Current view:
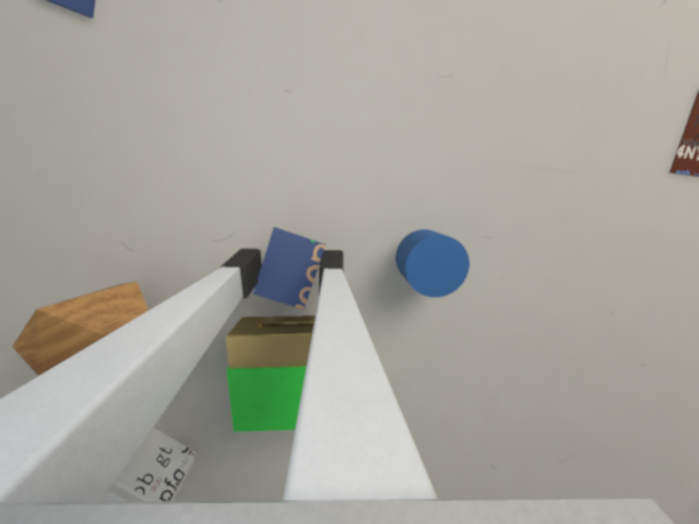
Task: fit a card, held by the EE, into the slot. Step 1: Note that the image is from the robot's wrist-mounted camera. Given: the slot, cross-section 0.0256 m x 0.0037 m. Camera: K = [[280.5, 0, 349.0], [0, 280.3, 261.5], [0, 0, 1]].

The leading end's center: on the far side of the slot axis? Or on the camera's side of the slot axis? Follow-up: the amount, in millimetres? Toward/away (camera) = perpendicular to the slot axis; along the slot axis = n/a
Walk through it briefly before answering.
Leading end at (279, 301), slot at (287, 324)
Gap along the axis ≈ 12.2 mm
Pushed straight in, it lands at (280, 325)
Its miss has a component of 0.9 px towards the camera
Scale that way ≈ 0.91 px/mm
Offset = 0.9 / 0.91 = 1.0 mm
Answer: camera's side, 1.0 mm
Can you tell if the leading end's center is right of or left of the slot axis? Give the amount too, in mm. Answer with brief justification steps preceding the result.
Leading end at (279, 301), slot at (287, 324)
Gap along the axis ≈ 12.2 mm
Pushed straight in, it lands at (280, 325)
Its miss has a component of 6.4 px left
Scale that way ≈ 2.18 px/mm
Offset = 6.4 / 2.18 = 2.9 mm
Answer: left, 2.9 mm
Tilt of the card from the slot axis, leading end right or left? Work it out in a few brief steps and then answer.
Leading end at (279, 301)
30 mm back along its center line: (299, 240)
If it were straight, that would be at (275, 236)
The difference has a component of 23.7 px right
At about 2.33 px/mm, that's 23.7 / 2.33 = 10.2 mm
Its back end leans asin(10.2 / 30) = 20° that way, so its leading end points left
Answer: left
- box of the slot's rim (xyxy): [258, 322, 314, 326]
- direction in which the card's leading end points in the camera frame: [-0.33, 0.93, 0.15]
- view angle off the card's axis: 70 degrees
